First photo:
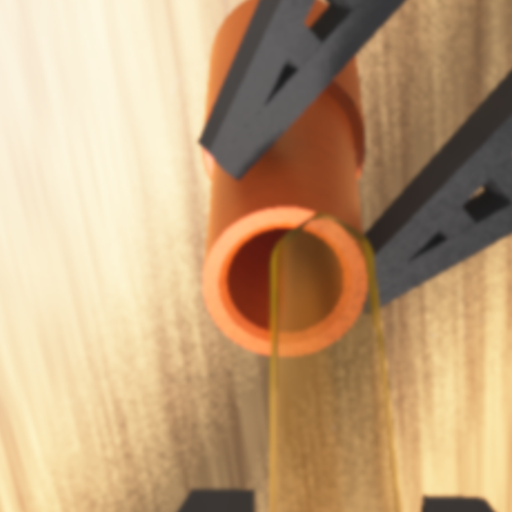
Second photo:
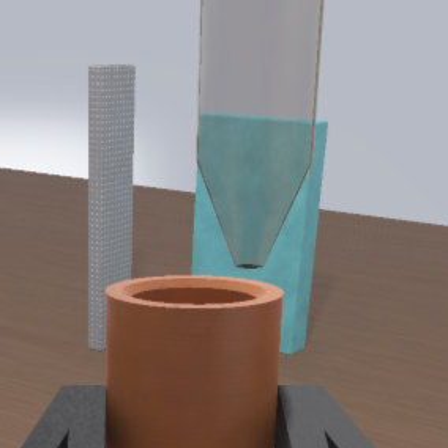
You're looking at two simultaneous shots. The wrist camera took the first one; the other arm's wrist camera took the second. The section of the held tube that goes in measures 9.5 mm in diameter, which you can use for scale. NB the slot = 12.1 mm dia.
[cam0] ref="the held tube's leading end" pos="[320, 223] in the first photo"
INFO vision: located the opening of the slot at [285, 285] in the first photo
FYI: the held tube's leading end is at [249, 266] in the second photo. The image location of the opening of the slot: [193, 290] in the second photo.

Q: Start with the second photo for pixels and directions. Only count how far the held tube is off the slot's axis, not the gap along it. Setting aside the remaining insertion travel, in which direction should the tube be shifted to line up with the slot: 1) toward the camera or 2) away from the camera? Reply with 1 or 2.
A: 2
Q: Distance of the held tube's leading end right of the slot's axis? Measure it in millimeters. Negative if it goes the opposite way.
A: 4.8
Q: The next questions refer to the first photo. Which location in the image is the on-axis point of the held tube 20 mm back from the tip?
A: [326, 334]
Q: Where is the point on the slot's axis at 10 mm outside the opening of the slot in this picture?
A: [285, 337]
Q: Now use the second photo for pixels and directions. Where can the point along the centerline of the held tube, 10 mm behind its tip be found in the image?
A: [255, 142]
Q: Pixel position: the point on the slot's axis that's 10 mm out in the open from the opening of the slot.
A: [196, 180]
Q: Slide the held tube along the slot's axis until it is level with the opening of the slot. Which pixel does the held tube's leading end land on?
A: [247, 307]
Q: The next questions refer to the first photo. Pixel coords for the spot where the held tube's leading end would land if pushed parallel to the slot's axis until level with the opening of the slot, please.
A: [319, 207]
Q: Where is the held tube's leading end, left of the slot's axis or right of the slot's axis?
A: Right
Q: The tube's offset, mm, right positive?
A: 3.6 mm
